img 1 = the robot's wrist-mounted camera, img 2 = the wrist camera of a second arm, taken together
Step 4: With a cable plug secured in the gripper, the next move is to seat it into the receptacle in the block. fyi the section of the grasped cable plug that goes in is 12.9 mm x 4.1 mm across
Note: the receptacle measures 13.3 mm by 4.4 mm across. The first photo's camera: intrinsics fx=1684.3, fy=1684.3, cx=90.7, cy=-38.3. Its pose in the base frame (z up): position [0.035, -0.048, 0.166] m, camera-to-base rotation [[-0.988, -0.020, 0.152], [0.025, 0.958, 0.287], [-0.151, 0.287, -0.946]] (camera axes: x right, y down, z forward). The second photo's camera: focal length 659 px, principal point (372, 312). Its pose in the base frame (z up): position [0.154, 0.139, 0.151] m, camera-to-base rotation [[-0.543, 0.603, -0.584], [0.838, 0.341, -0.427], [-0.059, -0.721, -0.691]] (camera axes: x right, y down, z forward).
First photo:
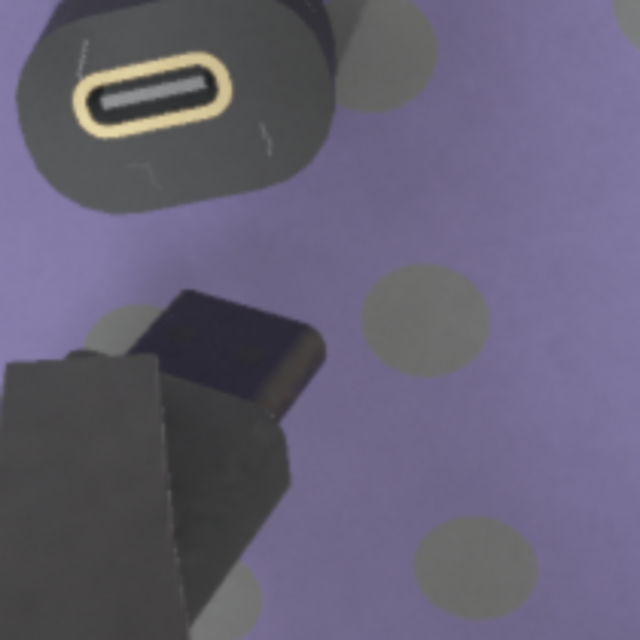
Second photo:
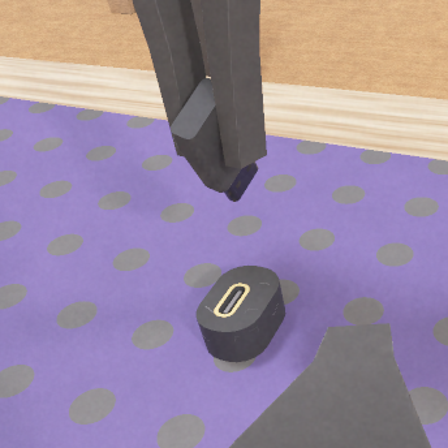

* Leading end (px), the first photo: (251, 325)
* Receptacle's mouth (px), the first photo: (151, 95)
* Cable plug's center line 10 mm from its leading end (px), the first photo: (184, 408)
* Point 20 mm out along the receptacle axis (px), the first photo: (124, 179)
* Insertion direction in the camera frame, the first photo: [0.15, -0.29, 0.95]
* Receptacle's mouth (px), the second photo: (232, 299)
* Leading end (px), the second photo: (243, 182)
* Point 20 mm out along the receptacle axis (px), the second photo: (218, 249)
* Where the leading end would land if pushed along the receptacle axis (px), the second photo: (265, 281)
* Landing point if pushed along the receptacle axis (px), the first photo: (274, 136)
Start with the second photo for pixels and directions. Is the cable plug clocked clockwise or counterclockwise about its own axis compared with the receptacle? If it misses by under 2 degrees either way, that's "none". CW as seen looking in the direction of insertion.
Clockwise
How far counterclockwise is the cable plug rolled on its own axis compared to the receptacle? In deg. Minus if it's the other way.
-12
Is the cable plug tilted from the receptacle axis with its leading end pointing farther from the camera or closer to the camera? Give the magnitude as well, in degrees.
Farther, 26 degrees
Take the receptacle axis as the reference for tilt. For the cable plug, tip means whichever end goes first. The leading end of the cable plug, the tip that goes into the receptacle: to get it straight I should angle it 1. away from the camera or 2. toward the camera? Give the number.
2
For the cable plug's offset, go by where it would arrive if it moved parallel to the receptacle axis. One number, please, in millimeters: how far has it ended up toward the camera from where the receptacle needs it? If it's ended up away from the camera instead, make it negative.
-4.8 mm
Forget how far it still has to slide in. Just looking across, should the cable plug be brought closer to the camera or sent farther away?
closer
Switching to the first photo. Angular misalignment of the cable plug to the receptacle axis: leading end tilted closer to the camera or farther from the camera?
Closer
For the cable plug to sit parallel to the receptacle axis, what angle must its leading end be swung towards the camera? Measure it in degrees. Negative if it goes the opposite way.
-18
